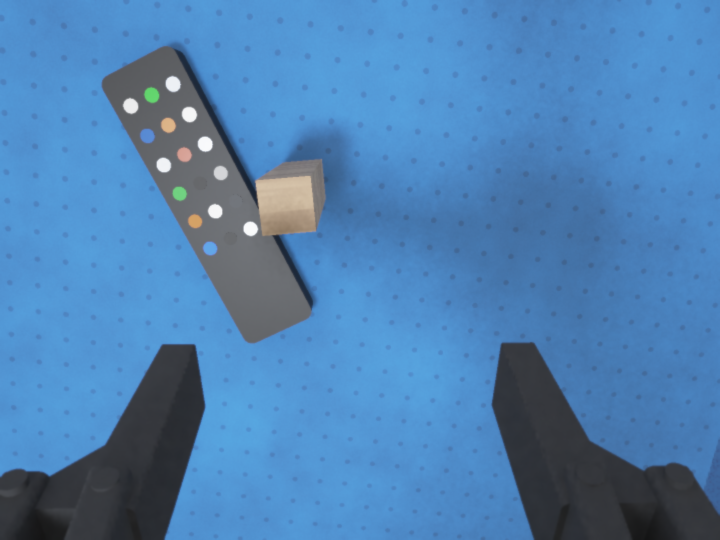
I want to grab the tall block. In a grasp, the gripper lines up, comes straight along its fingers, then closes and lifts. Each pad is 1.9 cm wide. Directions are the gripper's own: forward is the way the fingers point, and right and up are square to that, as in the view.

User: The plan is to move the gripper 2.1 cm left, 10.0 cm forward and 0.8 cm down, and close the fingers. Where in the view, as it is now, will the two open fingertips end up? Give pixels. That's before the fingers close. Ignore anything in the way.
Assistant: (205, 228) and (384, 227)

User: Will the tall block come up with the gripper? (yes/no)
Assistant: yes
